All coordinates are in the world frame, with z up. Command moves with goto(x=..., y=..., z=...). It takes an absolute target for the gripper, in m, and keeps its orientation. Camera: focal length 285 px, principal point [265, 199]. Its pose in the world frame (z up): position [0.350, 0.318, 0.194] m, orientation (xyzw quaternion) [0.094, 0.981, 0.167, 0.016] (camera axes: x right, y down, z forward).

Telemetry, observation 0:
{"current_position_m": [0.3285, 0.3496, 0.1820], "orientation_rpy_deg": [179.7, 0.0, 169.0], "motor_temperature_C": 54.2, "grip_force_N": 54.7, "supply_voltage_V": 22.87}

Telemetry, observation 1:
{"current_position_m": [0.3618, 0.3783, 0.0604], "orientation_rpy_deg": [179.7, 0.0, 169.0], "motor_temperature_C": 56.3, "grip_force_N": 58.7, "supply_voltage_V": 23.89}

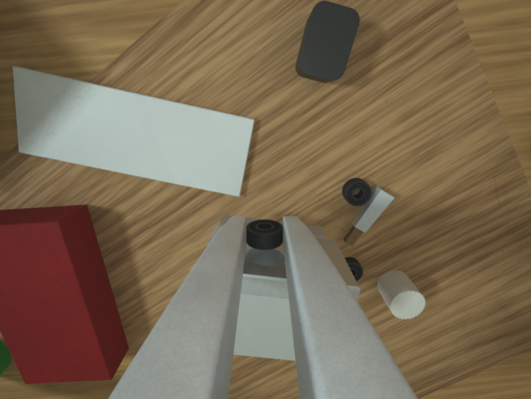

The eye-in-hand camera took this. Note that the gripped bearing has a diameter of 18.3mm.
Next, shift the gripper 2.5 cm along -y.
goto(x=0.3618, y=0.3533, z=0.0604)

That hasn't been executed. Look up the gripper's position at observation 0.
[0.3285, 0.3496, 0.1820]

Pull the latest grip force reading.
58.7 N
